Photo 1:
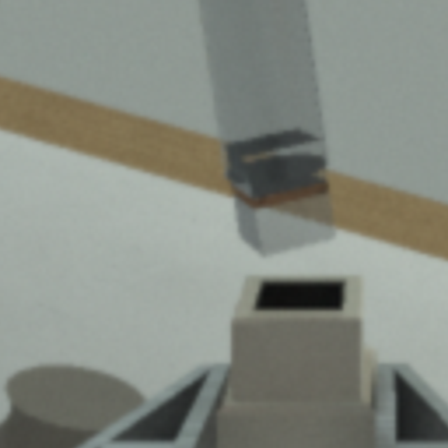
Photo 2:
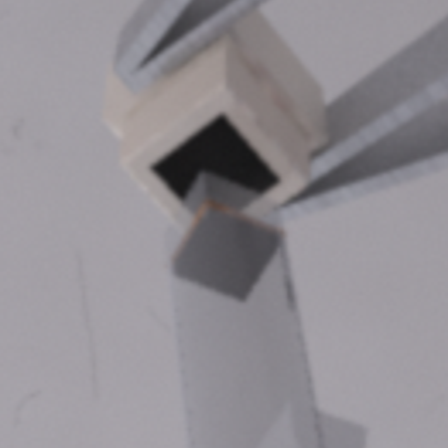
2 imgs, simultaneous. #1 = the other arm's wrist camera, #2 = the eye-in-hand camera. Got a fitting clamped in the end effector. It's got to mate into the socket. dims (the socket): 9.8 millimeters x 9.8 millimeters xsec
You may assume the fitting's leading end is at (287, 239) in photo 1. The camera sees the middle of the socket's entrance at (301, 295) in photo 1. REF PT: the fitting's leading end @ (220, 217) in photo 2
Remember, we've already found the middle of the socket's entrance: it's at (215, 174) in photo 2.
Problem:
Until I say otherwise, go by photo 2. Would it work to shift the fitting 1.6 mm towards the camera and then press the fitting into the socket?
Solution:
No. Swing the fitting's rear end 4.9 degrees left and 5.8 degrees towards the camera, pivoting on its leading end. Roll it 23.2 degrees clockwise, as seen from its rear end. Then make that move, and guide it straight in.
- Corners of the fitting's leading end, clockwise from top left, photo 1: (242, 239), (308, 223), (333, 238), (263, 257)
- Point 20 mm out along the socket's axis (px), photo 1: (299, 118)
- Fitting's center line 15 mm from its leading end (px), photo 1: (268, 107)
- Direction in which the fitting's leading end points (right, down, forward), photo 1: [0.13, 0.99, 0.10]
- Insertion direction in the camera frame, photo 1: [0.00, 1.00, 0.10]
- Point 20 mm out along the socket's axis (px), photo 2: (215, 273)
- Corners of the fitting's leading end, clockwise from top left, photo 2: (203, 170), (275, 200), (237, 262), (166, 234)
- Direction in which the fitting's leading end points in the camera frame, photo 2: [-0.11, -0.74, 0.67]
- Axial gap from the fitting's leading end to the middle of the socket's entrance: 6.2 mm
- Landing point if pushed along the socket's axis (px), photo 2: (220, 188)
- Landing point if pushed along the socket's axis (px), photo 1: (287, 293)

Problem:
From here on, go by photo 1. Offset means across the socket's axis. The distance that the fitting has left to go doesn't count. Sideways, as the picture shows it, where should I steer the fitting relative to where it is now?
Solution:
Further right

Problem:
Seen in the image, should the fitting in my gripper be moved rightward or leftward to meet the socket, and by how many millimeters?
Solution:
Rightward, 1.5 mm
